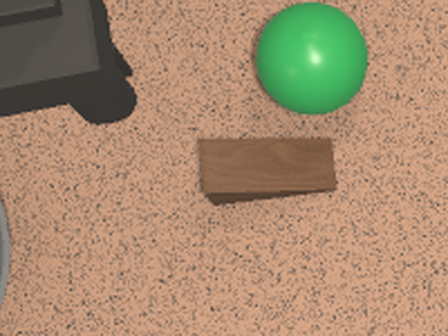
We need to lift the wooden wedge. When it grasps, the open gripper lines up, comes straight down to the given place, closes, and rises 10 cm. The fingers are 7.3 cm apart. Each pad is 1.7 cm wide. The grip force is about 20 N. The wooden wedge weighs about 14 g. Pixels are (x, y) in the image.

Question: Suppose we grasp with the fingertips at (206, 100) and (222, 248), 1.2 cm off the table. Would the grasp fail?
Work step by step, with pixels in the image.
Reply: Way in: clear.
The fingers overlap it by 1.3 cm from their tips.
Width at the pads: 2.5 cm
Once gripped, the pads press on it head-on.
Weight: about 14 g
Center of mass: (254, 169), 1.9 cm horizontally from the middle of where it's gripped
The pads can hold that.
Answer: No.
